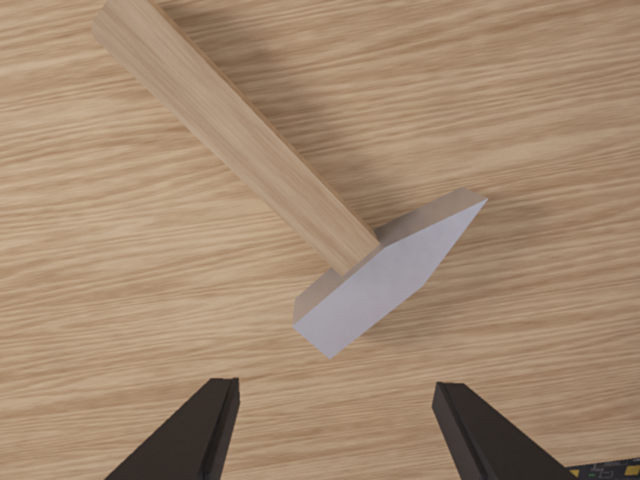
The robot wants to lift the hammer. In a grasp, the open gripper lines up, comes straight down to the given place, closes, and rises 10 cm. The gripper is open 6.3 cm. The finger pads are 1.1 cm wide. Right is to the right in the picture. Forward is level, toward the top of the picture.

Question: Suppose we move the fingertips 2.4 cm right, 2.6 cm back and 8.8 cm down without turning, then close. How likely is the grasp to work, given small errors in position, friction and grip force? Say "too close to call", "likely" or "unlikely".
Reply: unlikely

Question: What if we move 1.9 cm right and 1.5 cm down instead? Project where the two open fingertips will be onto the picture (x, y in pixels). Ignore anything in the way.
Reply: (299, 358) and (470, 362)

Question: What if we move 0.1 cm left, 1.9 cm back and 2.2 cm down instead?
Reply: (251, 386) and (406, 389)

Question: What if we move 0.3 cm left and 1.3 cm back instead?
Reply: (234, 420) and (420, 423)

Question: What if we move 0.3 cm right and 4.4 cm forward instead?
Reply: (240, 265) and (462, 271)

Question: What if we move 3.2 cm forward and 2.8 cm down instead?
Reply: (249, 265) and (417, 269)
